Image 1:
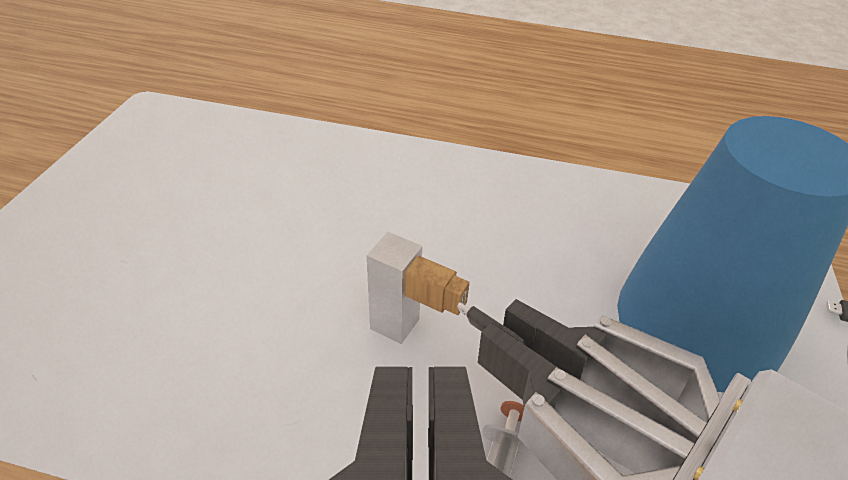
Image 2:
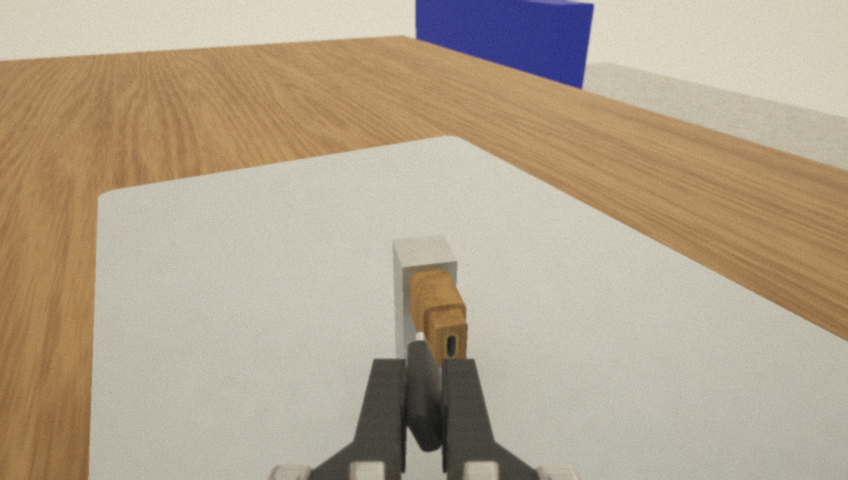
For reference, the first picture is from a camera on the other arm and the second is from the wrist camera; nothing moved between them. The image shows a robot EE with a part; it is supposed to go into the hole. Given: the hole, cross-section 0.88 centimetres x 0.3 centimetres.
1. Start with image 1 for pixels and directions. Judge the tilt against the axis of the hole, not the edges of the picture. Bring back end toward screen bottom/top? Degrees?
Toward screen top, 9°

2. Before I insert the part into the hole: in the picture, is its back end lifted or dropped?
Dropped

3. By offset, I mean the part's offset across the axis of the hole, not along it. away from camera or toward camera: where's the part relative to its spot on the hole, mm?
toward camera, 9.5 mm

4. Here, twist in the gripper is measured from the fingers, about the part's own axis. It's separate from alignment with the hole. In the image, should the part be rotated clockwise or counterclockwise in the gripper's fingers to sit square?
clockwise

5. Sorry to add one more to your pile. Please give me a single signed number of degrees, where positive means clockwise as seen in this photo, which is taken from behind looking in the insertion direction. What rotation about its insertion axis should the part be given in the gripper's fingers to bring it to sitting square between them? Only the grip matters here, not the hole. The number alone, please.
22

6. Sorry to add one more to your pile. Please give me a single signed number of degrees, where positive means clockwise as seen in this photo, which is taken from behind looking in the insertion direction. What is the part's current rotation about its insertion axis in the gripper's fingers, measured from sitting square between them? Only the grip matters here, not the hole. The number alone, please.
-22

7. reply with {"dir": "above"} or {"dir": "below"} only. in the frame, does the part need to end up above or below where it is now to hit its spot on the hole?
{"dir": "above"}

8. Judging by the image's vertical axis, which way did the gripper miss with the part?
Down

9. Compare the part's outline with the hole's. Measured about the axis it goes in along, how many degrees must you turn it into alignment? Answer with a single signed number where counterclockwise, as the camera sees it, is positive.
-22 degrees

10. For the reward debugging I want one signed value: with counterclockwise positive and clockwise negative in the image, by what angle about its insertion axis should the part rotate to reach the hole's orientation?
-22°

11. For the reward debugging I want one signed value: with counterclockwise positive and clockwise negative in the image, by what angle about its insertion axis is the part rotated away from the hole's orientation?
22°

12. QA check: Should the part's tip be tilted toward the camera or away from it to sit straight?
The tip should be tilted 9° toward the camera.
